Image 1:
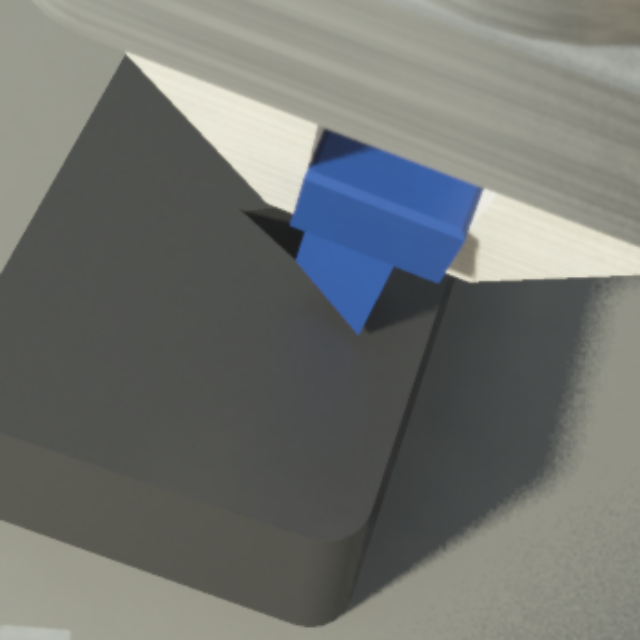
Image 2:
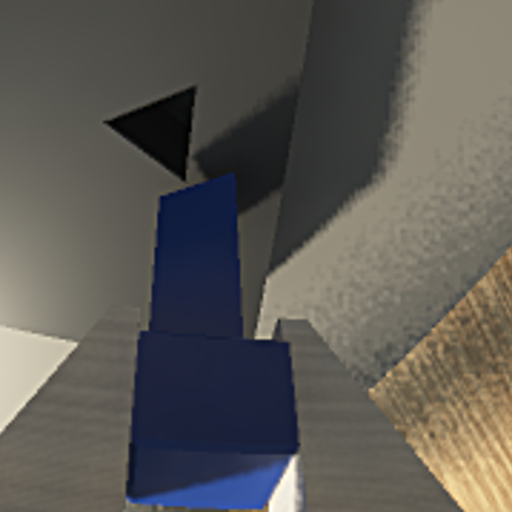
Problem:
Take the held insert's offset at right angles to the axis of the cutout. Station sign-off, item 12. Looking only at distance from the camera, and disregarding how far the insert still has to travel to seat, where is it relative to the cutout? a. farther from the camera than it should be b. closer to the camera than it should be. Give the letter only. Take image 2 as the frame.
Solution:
a
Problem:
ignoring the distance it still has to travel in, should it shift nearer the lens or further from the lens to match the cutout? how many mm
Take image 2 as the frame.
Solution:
nearer the lens, 9.0 mm
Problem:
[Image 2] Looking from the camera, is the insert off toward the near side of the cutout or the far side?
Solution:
Far side
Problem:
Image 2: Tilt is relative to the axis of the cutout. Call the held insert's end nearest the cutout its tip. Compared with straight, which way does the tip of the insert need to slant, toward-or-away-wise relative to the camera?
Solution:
Away from the camera
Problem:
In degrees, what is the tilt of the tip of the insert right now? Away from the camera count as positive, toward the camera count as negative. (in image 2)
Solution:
-15°
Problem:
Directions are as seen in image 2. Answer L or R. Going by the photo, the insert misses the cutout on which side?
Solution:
R
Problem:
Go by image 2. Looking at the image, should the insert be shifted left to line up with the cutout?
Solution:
Yes
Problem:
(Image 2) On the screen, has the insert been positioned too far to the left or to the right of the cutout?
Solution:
It has been positioned too far to the right.
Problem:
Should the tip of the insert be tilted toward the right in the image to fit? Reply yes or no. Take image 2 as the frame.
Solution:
yes
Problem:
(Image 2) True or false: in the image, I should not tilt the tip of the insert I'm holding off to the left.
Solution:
True
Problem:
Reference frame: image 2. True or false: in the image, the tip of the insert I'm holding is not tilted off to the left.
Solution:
False
